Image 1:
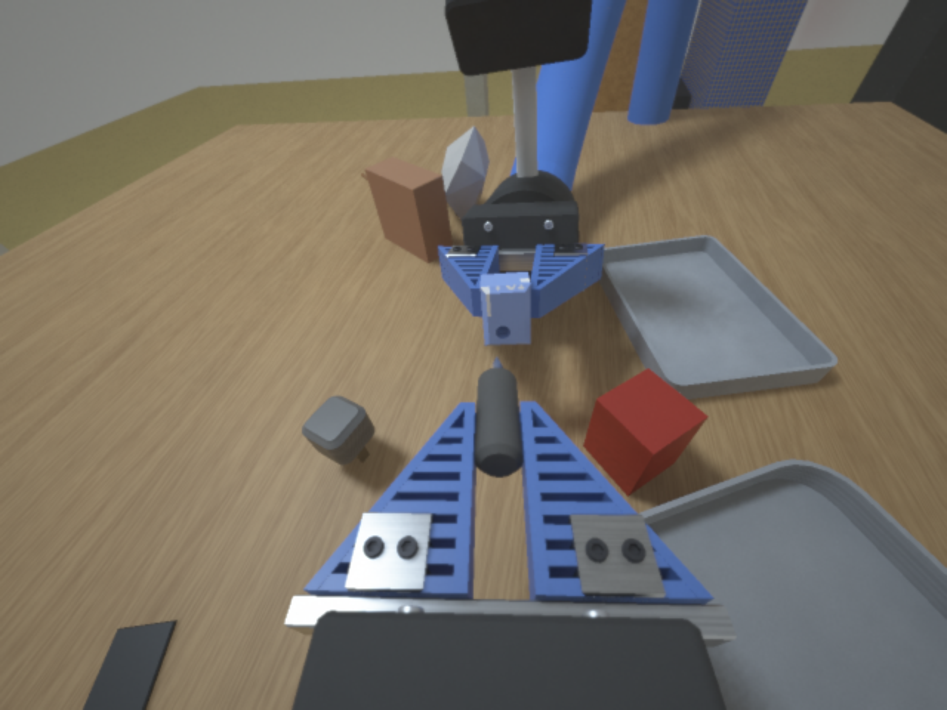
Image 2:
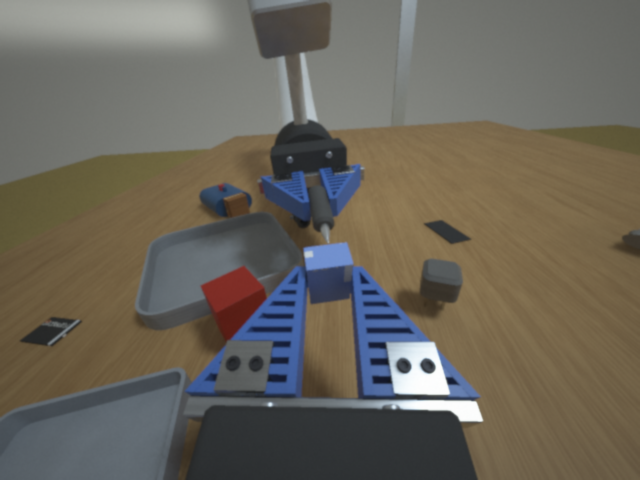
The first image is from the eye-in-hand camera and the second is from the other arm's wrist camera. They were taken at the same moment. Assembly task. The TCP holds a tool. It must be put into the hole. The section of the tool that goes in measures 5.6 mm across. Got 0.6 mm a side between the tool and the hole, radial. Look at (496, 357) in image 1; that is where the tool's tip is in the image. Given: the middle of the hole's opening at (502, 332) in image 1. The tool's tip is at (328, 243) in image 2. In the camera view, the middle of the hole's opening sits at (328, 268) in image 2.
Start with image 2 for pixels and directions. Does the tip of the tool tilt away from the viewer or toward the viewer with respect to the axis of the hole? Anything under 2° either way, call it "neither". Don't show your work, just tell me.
neither
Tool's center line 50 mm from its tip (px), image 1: (498, 453)
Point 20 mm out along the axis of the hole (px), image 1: (504, 357)
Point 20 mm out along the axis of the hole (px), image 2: (323, 242)
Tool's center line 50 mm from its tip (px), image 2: (317, 195)
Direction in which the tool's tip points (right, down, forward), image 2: [0.14, 0.71, -0.69]
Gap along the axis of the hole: 19.4 mm
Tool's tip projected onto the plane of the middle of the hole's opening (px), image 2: (333, 267)
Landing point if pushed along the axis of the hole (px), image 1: (496, 333)
